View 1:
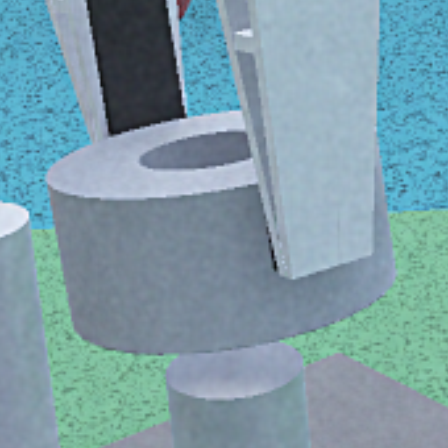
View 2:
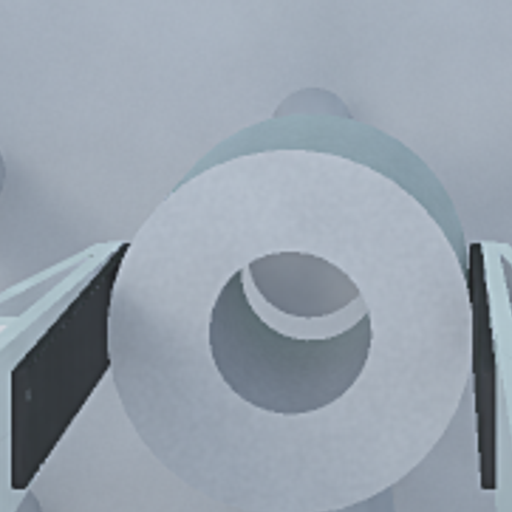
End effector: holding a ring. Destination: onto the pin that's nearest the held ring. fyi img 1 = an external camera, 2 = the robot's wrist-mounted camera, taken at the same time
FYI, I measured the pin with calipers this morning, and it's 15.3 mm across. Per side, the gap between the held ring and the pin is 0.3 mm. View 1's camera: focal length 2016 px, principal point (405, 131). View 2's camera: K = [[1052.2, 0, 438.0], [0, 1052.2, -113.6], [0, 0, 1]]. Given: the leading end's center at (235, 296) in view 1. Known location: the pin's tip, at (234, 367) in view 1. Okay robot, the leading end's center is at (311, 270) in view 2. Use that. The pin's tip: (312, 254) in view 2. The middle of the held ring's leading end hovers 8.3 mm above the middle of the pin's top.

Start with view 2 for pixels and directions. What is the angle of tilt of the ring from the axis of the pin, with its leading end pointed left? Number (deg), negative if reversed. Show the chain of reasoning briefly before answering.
Leading end at (311, 270)
10 mm back along its center line: (299, 305)
If it were straight, that would be at (311, 304)
The difference has a component of 11.6 px left
At about 9.72 px/mm, that's 11.6 / 9.72 = 1.2 mm
Its rear end leans asin(1.2 / 10) = 7° that way, so its leading end points right
Answer: -7
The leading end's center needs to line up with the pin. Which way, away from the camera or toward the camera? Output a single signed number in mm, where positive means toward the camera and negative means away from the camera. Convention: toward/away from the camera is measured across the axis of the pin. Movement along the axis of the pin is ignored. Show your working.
View 2: leading end at (311, 270), pin at (312, 254)
View 1: leading end at (235, 296), pin at (234, 367)
Let g be the gap along the axis, d the offset away from view 2's camera, and s the offset to the right in view 2
s ≈ -0.1 mm
In view 2 it looks 1.7 mm out along the axis: 0.32 g + 0.95 d = 1.7
In view 1 it looks 7.7 mm out along the axis: 0.9 g - 0.19 d - 0.39 s = 7.7
Solving: g = 8.3 mm, d = -1.0 mm
Answer: -1.0
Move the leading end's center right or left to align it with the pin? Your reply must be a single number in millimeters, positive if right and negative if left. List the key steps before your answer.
Leading end at (311, 270), pin at (312, 254)
Gap along the axis ≈ 8.3 mm
Pushed straight on, it lands at (311, 246)
Its miss has a component of 1.0 px left
Scale that way ≈ 8.32 px/mm
Offset = 1.0 / 8.32 = 0.1 mm
Answer: 0.1
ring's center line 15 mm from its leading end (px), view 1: (214, 164)
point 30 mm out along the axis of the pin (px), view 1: (208, 110)
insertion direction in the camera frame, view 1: [0.06, 0.94, 0.33]
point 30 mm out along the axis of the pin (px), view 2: (312, 365)
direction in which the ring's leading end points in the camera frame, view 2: [0.00, 0.00, 1.00]
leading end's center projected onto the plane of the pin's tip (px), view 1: (242, 364)
